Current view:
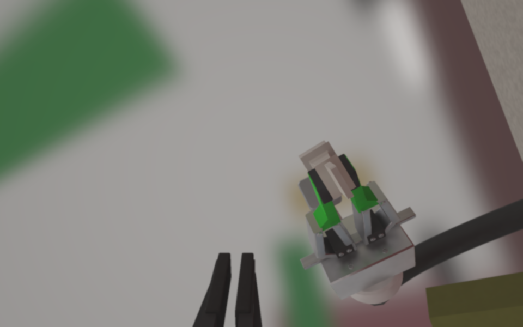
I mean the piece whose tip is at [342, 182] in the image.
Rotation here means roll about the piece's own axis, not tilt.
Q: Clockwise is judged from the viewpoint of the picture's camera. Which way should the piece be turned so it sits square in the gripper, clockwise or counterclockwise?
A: clockwise
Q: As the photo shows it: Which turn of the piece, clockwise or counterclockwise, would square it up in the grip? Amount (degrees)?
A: clockwise, 4.3°
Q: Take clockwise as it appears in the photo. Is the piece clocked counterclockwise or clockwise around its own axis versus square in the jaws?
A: counterclockwise
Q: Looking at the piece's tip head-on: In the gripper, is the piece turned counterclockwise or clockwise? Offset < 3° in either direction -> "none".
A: counterclockwise
